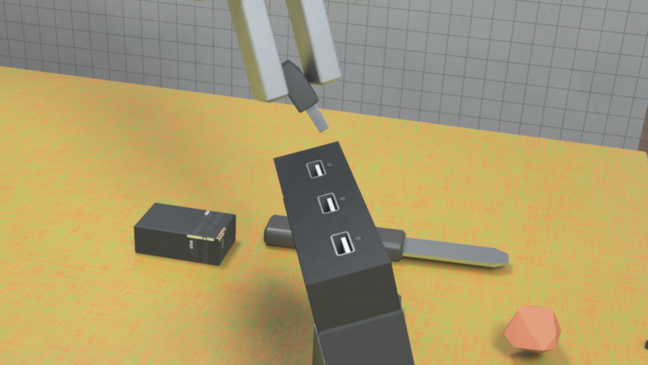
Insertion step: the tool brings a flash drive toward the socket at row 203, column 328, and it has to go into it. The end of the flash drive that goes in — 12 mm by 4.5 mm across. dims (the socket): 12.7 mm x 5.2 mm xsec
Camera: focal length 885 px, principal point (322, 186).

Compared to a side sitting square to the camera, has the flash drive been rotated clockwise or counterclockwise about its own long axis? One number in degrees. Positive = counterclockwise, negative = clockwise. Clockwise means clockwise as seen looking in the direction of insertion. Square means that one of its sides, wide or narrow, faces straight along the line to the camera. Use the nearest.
-2

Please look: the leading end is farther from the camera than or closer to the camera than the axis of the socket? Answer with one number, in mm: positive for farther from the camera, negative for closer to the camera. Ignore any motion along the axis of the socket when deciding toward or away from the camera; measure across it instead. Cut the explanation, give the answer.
60.1

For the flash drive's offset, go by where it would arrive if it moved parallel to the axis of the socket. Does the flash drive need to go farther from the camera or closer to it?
Closer to the camera, by 60.1 mm.

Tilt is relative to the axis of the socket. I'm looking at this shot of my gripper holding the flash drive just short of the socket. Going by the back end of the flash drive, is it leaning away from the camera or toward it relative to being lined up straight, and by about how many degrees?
Away from the camera, 10°

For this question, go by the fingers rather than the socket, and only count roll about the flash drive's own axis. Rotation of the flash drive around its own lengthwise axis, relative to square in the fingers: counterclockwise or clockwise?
clockwise
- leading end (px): (323, 127)
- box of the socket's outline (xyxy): [318, 193, 338, 213]
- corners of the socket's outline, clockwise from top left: (318, 197), (332, 193), (338, 209), (324, 213)
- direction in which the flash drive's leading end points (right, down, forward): [0.53, 0.80, 0.29]
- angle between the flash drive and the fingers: 19°
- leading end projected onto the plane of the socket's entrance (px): (324, 133)
